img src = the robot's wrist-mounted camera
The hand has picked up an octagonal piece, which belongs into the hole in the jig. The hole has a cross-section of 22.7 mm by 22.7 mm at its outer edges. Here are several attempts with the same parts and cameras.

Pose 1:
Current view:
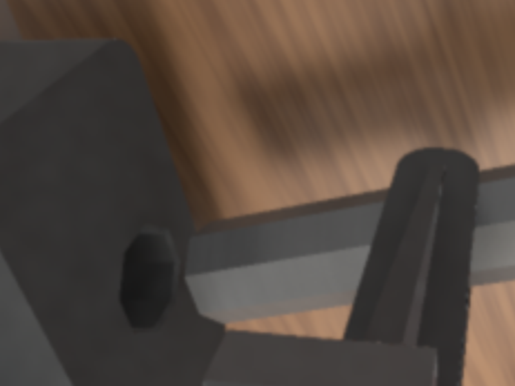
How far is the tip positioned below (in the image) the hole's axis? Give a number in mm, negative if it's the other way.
-1.8
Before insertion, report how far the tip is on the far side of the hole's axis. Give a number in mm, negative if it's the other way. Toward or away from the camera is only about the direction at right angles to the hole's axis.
3.1
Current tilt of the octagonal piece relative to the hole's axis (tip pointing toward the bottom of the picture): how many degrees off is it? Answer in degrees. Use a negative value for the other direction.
9

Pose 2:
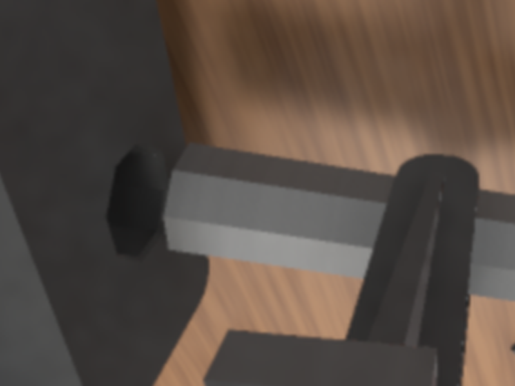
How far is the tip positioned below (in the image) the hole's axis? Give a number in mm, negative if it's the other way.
-1.9
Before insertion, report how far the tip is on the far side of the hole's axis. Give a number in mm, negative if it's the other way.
2.2
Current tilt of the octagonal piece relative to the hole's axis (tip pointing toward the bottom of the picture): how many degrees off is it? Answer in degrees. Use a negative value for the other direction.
-4

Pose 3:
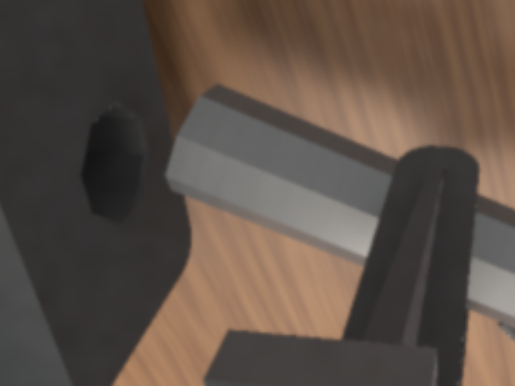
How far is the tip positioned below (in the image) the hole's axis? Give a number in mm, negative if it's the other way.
-7.0
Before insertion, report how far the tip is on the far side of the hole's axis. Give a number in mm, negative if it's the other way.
0.3
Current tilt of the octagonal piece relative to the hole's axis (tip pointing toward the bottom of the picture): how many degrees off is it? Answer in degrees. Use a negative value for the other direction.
-18

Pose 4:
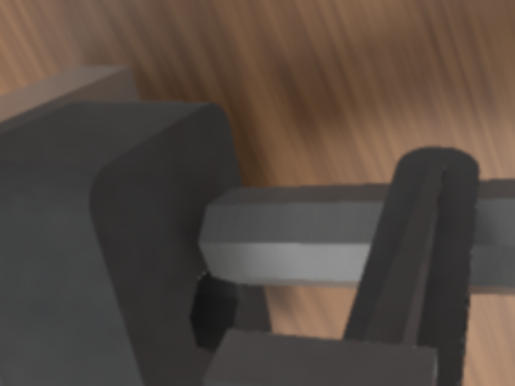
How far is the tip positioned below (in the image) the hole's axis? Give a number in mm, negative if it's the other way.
-18.6
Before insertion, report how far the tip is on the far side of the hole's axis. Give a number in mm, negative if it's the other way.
-13.2
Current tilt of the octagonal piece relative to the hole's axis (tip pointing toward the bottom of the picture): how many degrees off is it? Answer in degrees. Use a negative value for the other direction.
1

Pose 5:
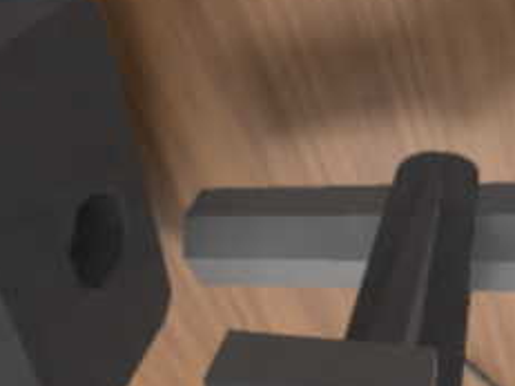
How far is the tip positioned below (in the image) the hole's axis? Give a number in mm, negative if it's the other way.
-2.6
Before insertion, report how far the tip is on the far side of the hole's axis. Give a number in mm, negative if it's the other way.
3.9
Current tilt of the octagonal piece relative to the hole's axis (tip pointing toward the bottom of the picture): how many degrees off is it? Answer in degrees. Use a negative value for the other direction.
3

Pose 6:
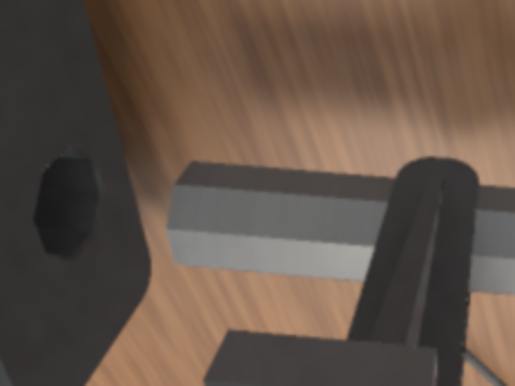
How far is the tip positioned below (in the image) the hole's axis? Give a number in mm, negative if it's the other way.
0.0
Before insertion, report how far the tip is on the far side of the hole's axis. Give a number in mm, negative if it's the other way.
0.0
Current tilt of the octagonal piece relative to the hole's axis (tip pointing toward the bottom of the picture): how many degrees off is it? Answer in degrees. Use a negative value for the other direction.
0

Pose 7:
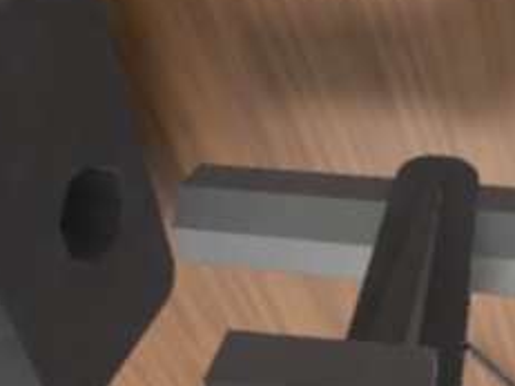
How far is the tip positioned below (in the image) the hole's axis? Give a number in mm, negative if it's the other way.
-1.7
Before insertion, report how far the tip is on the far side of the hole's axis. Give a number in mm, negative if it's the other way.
-1.8
